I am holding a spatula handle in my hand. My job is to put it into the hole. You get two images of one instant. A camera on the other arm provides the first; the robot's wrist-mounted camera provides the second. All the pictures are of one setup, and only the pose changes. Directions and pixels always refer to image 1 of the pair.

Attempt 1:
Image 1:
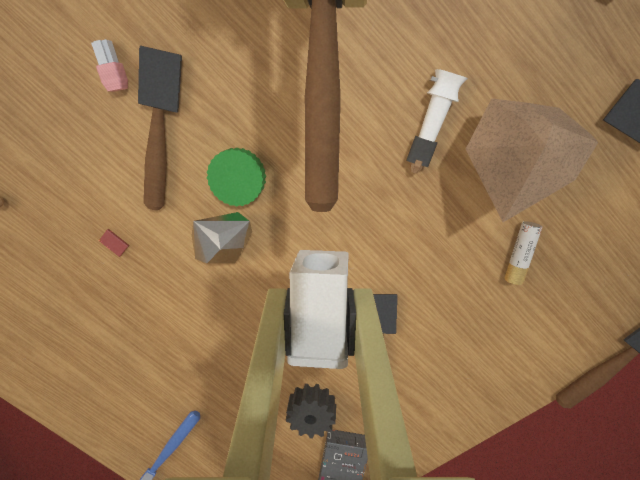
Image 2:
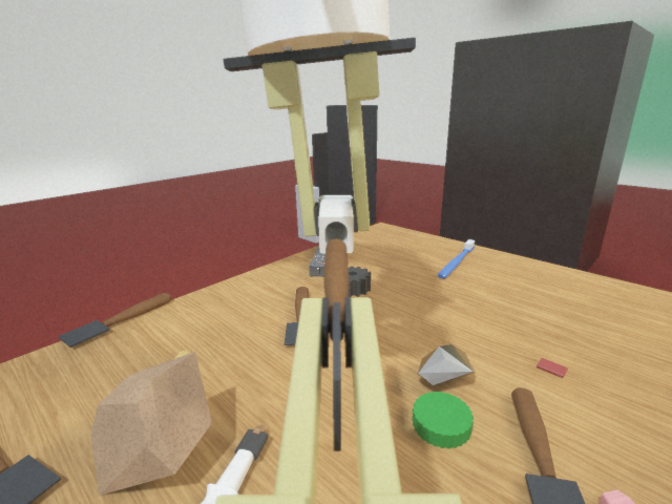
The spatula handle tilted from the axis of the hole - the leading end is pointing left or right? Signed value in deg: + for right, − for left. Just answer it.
0
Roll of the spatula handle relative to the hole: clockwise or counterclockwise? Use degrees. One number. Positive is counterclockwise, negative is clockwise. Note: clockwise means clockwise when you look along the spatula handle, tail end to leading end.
0

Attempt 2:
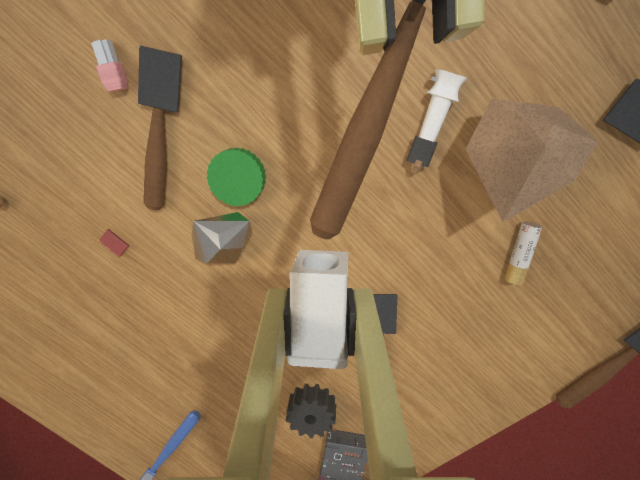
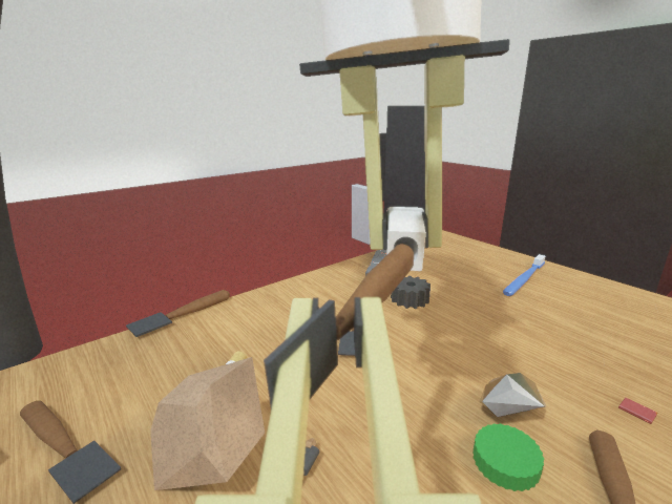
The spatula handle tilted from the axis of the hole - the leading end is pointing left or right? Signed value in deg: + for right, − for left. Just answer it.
-21
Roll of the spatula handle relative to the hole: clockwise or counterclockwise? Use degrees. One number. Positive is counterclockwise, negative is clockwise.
3

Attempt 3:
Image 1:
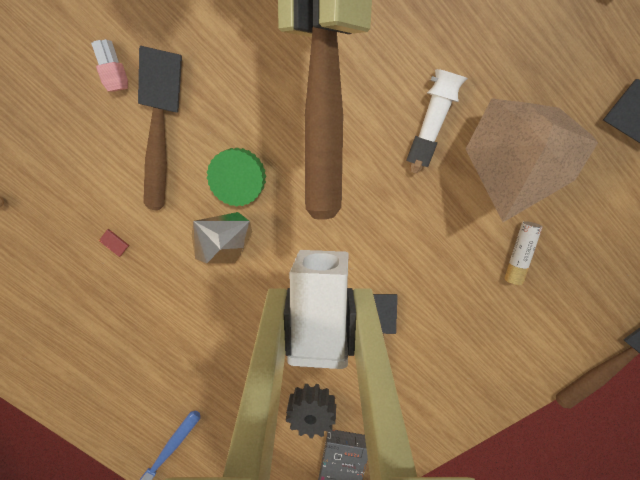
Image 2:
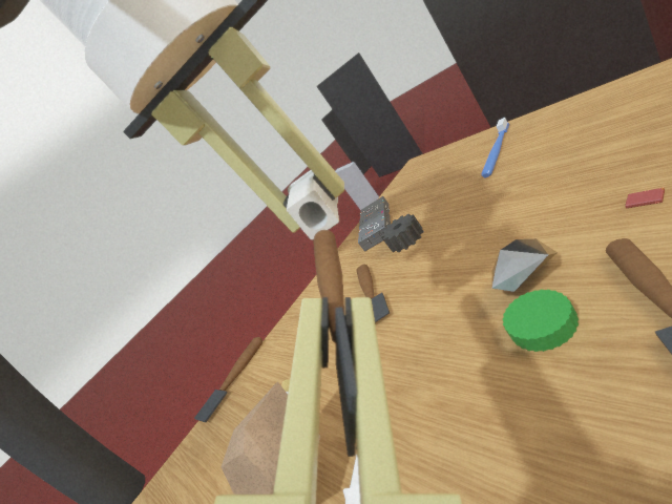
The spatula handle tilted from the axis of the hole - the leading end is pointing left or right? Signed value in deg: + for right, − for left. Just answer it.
0
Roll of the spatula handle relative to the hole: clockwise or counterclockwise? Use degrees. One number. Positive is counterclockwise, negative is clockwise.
-35

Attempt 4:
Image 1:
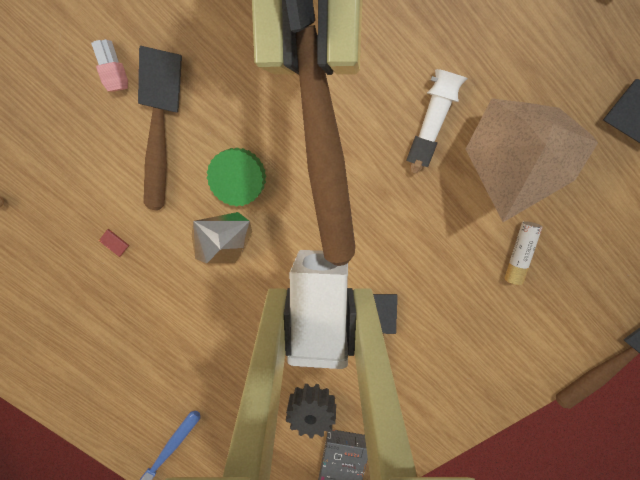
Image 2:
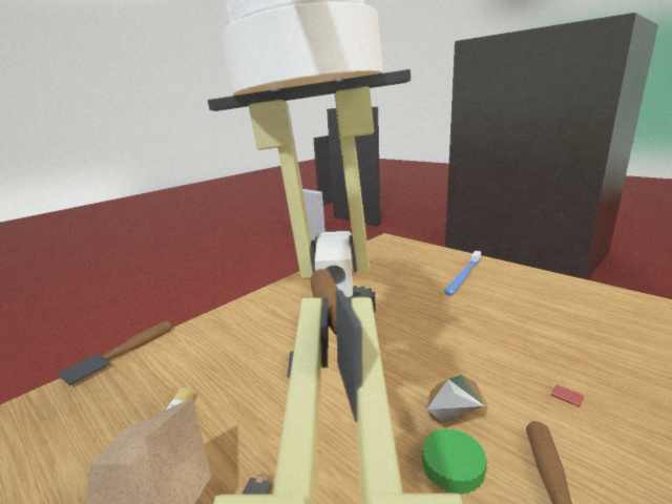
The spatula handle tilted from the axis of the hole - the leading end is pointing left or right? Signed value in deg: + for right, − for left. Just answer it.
9
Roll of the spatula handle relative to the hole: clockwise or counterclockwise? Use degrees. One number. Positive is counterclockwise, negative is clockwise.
-2

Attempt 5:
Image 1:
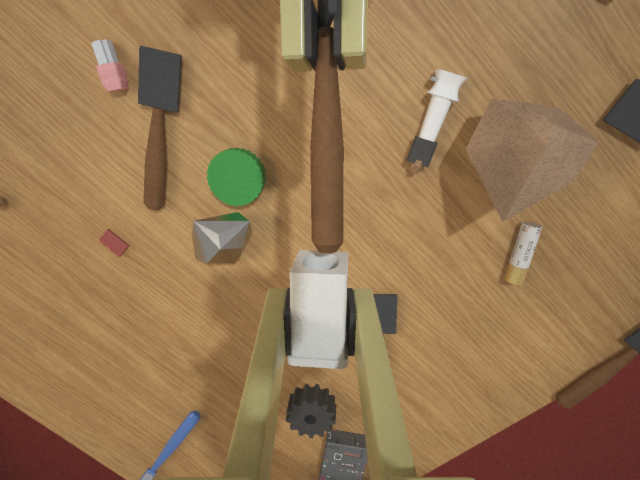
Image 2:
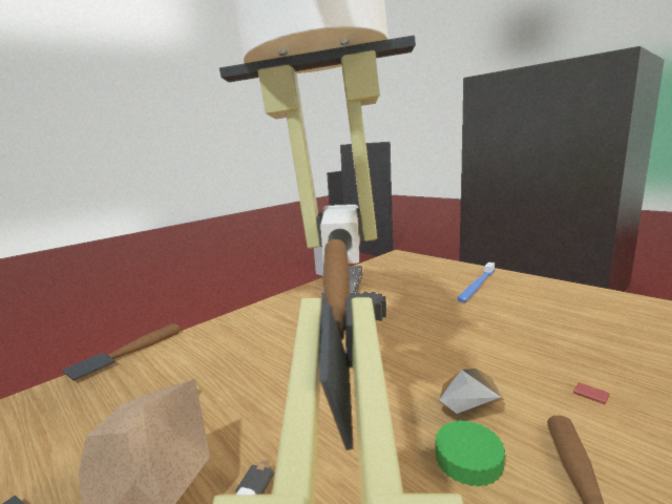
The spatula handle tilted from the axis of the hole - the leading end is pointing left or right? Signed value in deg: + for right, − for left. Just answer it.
1
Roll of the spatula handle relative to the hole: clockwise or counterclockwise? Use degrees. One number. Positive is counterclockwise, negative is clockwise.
12
